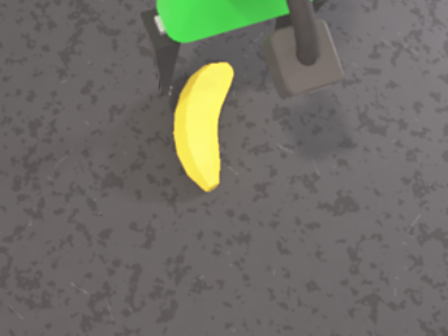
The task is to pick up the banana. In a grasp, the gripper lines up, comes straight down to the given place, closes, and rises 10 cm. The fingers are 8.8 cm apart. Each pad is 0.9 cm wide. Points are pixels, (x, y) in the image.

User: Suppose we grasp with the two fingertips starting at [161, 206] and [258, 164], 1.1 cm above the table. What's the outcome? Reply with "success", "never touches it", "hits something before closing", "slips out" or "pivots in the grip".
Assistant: slips out
